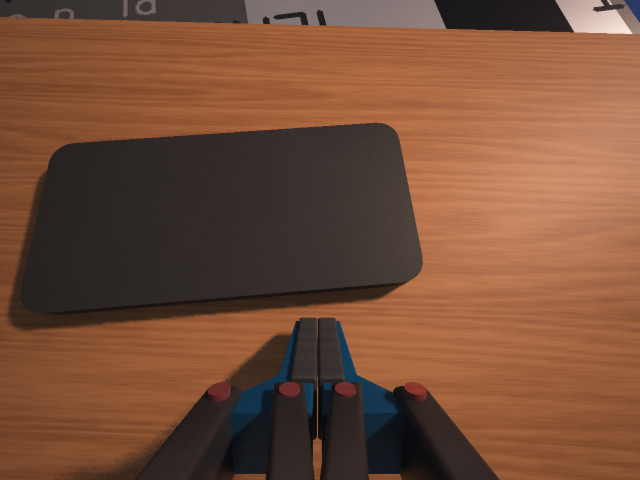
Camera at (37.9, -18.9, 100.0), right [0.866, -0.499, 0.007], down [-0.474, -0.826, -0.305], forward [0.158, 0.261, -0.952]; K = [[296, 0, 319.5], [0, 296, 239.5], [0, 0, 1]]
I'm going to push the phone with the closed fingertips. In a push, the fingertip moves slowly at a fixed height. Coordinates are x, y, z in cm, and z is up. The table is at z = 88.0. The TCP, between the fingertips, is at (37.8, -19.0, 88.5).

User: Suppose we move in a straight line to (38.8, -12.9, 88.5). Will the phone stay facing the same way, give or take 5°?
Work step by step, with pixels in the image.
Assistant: The push goes from (317, 339) to (267, 196).
In the image, it goes mostly up.
The center of mass is at (229, 211).
The push's line passes right of the center of mass.
Pushing up, right of the center of mass, turns it counterclockwise.
Answer: No.
